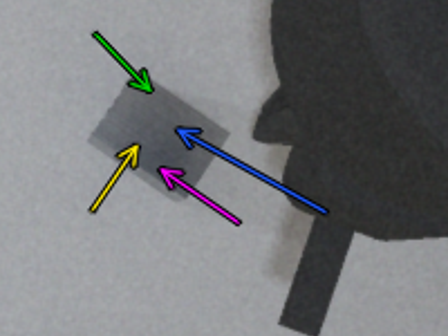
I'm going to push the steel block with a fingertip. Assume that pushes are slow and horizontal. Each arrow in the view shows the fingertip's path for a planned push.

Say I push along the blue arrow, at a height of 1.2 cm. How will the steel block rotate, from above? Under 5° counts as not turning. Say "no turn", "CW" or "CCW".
CCW
